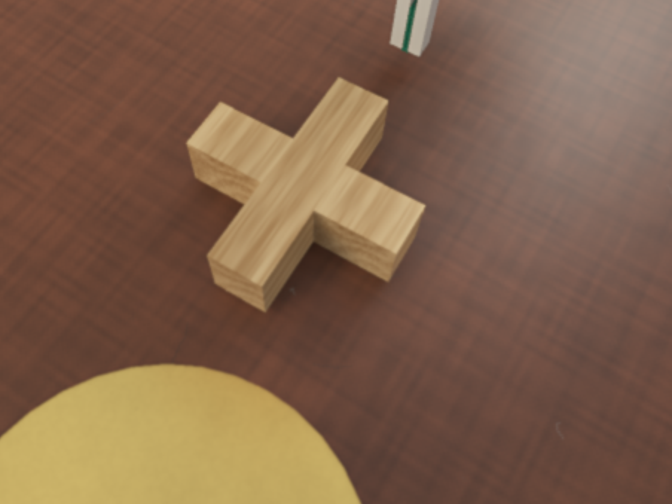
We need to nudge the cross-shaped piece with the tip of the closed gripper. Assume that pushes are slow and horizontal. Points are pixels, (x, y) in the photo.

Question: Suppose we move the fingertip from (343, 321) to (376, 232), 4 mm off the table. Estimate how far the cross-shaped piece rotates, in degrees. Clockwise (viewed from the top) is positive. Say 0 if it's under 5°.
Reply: -20
